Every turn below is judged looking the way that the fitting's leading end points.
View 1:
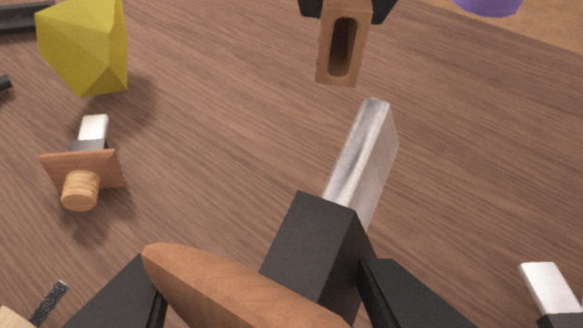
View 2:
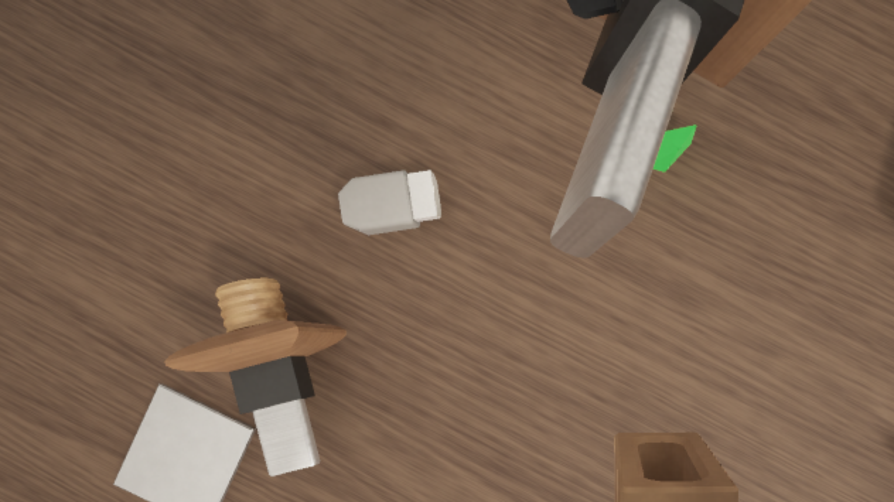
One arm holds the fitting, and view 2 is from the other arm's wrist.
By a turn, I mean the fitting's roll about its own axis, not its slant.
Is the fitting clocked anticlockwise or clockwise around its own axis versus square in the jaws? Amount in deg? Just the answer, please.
anticlockwise, 27°
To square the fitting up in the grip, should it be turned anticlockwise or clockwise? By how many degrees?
clockwise, 27°
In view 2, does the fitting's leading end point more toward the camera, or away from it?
toward
